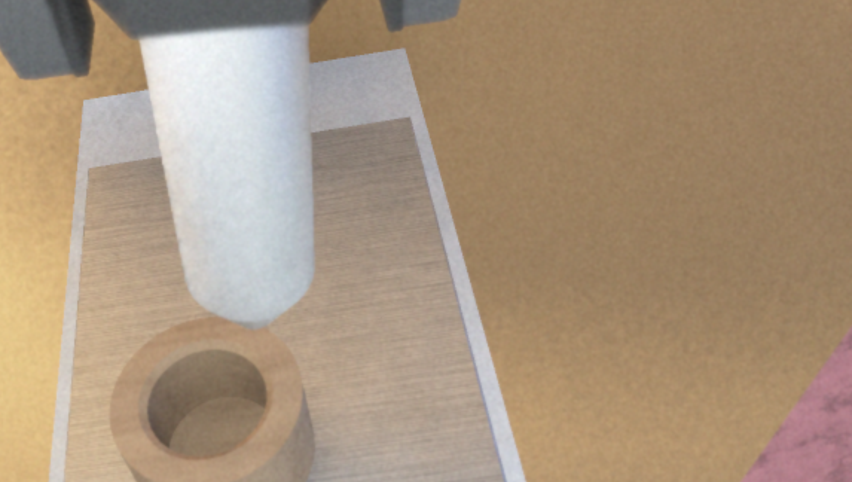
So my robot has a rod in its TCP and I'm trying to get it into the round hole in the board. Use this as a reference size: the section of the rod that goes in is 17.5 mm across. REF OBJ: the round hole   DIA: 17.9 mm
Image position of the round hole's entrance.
(205, 396)
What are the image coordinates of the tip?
(254, 313)
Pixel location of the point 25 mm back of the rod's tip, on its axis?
(241, 192)
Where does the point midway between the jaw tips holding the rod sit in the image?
(236, 29)
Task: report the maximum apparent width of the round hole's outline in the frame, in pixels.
124
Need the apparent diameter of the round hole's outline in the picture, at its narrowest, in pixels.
103
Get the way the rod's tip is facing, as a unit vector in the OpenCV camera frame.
[0.04, 0.67, 0.74]
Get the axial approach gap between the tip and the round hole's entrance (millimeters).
10.1
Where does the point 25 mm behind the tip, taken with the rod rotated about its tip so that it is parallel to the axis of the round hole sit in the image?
(222, 194)
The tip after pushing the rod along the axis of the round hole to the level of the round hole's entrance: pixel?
(265, 353)
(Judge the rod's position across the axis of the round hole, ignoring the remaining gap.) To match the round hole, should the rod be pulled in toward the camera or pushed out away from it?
Pulled in
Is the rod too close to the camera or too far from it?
Too far
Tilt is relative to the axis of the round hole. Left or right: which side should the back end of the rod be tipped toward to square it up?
Left
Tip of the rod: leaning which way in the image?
Left
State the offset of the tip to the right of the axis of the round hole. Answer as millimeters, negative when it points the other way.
10.4
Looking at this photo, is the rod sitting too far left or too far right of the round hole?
It's sitting too far right.
